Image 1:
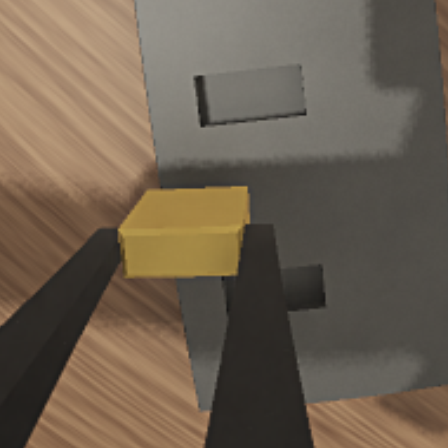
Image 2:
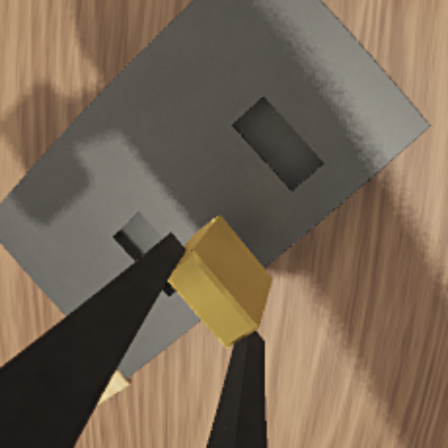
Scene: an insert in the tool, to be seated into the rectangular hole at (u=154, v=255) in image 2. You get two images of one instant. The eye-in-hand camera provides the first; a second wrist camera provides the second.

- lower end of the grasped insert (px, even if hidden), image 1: [198, 207]
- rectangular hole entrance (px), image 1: [250, 95]
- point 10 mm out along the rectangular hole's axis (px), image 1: [248, 100]
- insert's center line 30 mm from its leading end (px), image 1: [185, 242]
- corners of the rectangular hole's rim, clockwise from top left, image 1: [193, 76], [300, 63], [306, 115], [200, 127]
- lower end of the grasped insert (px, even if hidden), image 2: [233, 255]
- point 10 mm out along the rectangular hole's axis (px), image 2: [146, 264]
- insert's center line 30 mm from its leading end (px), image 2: [215, 291]
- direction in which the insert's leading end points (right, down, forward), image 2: [0.11, -0.19, 0.98]
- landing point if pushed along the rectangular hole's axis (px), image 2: [239, 243]
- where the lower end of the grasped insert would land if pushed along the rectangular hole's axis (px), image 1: [204, 193]
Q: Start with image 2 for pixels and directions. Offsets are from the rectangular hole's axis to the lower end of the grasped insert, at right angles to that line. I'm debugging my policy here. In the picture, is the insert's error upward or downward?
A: Upward
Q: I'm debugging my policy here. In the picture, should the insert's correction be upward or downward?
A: Downward
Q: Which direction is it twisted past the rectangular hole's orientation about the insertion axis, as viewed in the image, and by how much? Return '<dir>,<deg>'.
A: clockwise,4
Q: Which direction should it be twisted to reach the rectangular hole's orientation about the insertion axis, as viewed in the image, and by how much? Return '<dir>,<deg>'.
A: counterclockwise,4
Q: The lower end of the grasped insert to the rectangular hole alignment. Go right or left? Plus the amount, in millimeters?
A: left, 31.1 mm
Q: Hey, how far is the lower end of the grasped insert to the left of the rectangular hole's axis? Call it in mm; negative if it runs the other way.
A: -31.1
